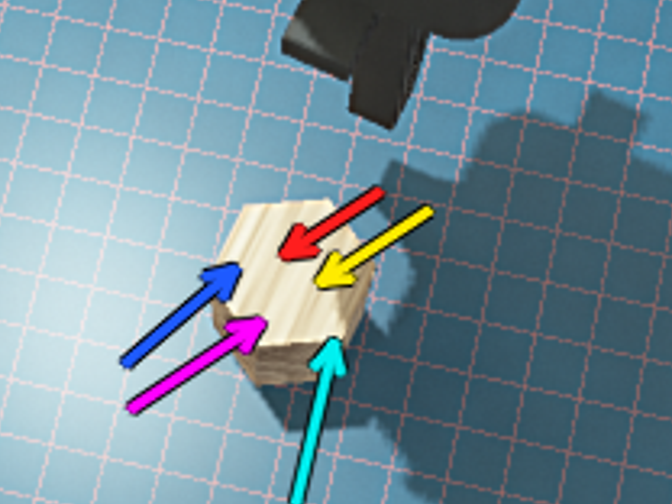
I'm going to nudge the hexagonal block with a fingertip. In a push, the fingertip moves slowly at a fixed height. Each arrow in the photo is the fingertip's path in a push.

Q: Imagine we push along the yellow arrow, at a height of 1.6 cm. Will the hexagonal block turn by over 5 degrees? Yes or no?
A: No
